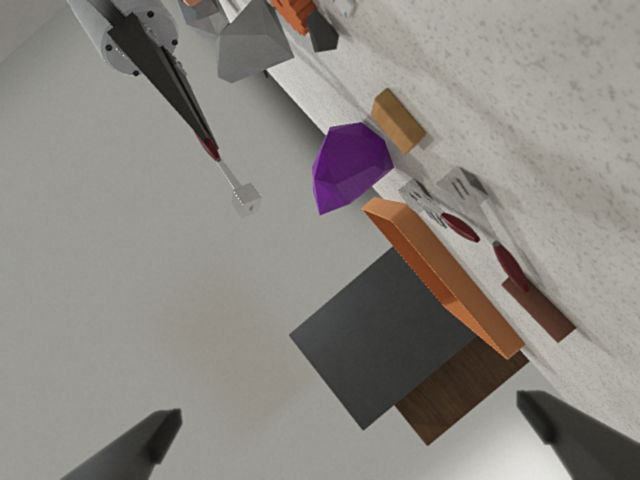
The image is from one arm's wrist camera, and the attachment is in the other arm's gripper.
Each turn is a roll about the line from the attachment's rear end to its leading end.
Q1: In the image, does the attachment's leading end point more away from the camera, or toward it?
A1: Toward

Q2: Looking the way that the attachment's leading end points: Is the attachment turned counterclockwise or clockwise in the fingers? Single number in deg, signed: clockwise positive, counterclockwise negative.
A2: -31.0
